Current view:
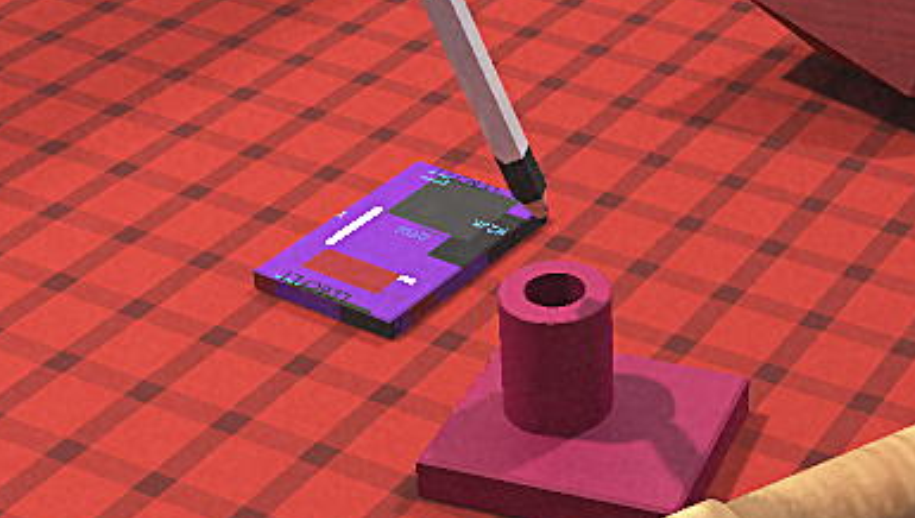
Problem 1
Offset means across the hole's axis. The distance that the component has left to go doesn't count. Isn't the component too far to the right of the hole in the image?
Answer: No
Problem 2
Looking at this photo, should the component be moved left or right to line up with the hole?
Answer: It should be moved right.
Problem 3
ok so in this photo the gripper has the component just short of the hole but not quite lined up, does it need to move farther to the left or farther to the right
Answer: farther to the right
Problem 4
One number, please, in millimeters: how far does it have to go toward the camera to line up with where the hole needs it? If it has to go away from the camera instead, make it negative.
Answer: -1.6 mm
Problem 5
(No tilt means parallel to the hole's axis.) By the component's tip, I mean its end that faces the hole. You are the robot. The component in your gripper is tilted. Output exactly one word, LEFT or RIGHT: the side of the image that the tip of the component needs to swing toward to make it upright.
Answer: LEFT
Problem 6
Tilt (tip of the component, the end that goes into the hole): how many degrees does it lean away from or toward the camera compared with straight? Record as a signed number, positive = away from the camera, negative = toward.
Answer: 18.5°
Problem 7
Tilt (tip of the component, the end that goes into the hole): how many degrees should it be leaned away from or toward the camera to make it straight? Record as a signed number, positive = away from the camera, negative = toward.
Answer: -18.5°
